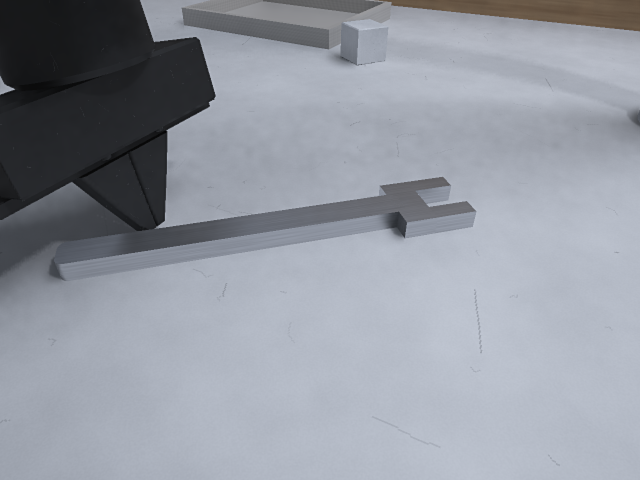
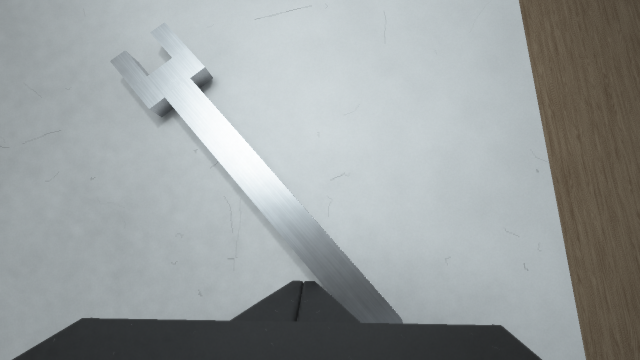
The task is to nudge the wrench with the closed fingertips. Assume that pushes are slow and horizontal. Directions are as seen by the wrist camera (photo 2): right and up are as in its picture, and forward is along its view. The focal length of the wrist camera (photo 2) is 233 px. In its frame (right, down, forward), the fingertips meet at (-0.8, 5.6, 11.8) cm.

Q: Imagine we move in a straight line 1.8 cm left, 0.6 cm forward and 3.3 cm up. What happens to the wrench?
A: It slides along with almost no turn.

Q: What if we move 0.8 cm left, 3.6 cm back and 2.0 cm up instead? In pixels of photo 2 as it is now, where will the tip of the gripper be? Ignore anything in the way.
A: (273, 283)

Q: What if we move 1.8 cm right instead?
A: (338, 290)

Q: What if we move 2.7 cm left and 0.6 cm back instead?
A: (247, 296)

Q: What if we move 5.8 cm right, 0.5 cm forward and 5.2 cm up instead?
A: (414, 187)
